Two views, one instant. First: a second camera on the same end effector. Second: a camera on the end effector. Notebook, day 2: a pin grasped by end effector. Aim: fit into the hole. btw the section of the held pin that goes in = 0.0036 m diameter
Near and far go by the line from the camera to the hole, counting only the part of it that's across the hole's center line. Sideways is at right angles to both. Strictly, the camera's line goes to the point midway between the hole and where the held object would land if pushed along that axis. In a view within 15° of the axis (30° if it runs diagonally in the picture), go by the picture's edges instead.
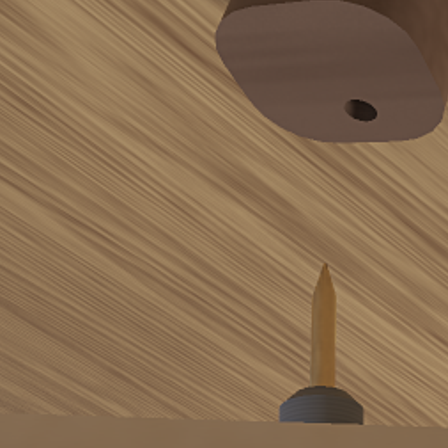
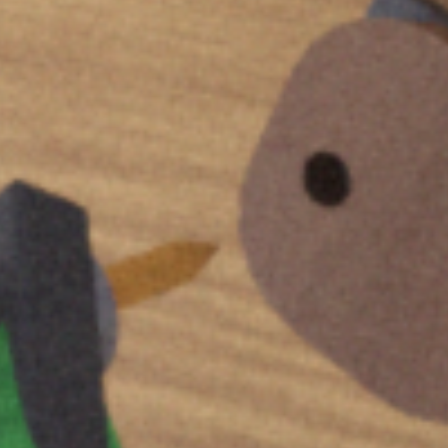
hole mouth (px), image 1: [360, 110]
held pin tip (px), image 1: [325, 264]
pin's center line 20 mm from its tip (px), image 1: [322, 394]
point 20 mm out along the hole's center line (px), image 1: [326, 211]
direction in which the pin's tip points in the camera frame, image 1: [0.03, -0.85, 0.53]
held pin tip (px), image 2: [216, 246]
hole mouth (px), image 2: [326, 179]
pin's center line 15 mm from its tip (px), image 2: [117, 286]
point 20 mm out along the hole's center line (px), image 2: [260, 189]
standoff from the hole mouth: 30.4 mm
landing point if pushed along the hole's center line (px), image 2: [324, 222]
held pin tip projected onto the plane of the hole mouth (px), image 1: [378, 103]

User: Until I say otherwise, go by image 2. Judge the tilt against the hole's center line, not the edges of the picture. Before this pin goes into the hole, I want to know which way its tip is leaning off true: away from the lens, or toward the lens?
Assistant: Toward the lens

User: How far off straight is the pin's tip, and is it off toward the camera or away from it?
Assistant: 14°, toward the camera

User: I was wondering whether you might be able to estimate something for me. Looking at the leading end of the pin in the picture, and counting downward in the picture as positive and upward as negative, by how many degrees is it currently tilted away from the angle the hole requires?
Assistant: -5°

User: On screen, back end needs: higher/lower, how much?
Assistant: Higher, 5°

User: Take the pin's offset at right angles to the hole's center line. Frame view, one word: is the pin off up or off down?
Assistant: down

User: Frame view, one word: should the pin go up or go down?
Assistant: up
